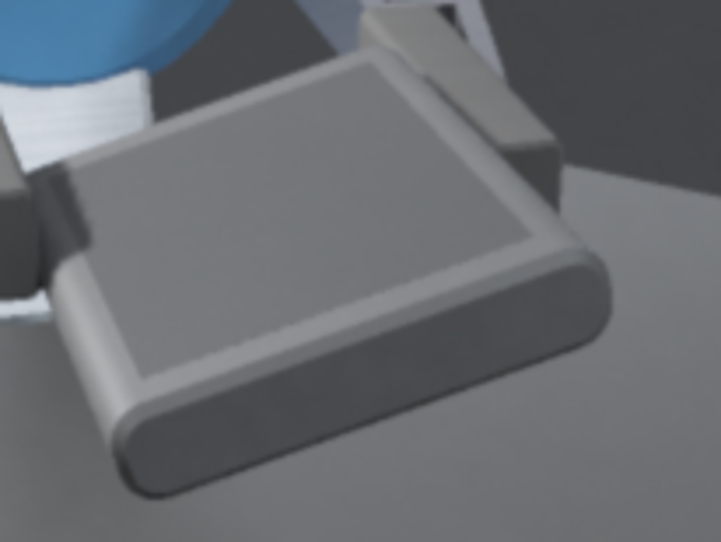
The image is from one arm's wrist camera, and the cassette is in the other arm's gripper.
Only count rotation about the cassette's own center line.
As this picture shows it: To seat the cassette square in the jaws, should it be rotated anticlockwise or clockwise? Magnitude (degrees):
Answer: clockwise, 14 degrees
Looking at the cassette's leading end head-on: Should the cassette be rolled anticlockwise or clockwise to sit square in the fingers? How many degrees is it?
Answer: clockwise, 14 degrees
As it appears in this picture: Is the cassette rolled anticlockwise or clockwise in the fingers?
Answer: anticlockwise
